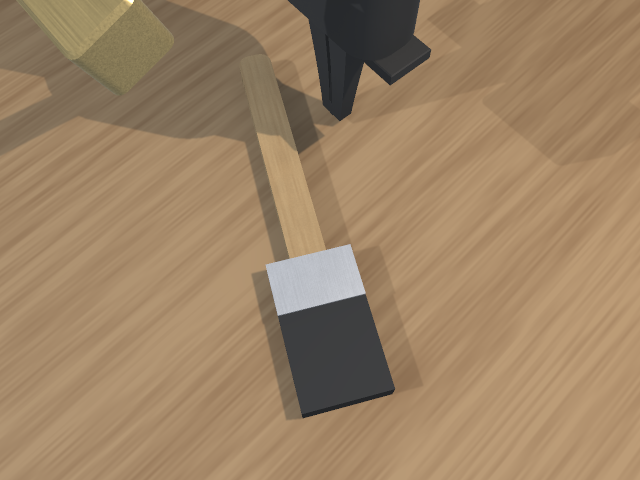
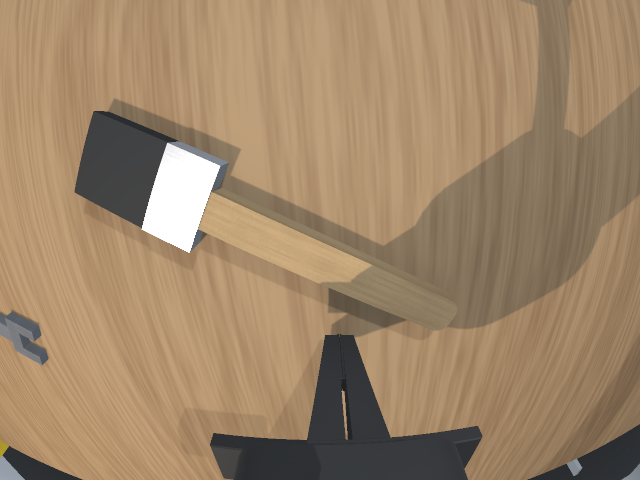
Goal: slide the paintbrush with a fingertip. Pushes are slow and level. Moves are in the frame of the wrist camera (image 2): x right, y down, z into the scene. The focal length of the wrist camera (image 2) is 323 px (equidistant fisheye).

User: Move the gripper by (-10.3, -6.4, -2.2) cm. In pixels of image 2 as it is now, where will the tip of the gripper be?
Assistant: (128, 214)

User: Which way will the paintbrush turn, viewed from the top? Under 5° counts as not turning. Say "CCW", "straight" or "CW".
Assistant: straight

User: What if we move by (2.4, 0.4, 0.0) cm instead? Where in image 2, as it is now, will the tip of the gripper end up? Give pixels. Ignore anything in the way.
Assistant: (384, 346)
